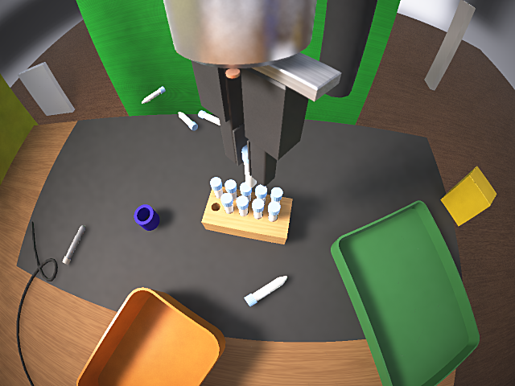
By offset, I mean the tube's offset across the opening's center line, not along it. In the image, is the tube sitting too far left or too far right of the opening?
Right
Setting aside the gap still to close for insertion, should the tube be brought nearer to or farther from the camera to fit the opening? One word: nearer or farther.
farther
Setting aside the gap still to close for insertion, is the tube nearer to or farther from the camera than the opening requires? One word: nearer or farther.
nearer
